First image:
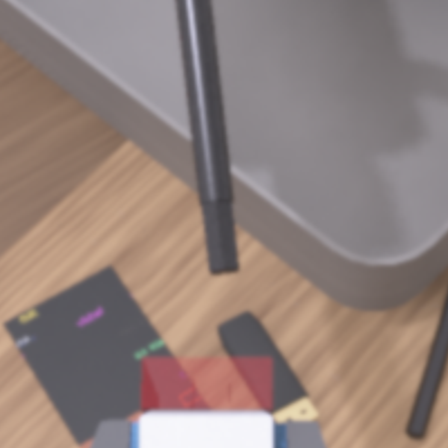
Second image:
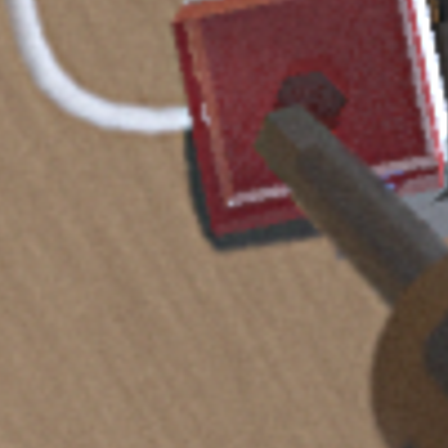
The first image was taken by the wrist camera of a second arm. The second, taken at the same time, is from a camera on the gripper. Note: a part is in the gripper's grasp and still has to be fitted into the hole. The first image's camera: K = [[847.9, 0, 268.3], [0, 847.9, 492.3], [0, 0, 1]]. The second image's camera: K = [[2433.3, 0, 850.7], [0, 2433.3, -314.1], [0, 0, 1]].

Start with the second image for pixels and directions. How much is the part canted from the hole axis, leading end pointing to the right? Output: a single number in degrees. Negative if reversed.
-19
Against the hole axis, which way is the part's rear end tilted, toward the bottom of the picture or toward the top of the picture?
Down
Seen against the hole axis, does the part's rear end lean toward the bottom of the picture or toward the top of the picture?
Down
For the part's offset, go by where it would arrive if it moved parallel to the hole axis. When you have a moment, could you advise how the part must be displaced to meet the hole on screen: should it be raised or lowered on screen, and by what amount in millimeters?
Lowered, 2 mm
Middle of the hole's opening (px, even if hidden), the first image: (211, 379)
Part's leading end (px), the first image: (224, 272)
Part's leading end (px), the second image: (287, 137)
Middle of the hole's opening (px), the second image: (308, 106)
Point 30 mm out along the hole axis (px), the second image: (274, 212)
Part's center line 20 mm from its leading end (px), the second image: (367, 222)
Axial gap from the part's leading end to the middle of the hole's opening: 17 mm
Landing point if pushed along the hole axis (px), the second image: (304, 84)
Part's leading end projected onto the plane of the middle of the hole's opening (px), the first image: (223, 379)
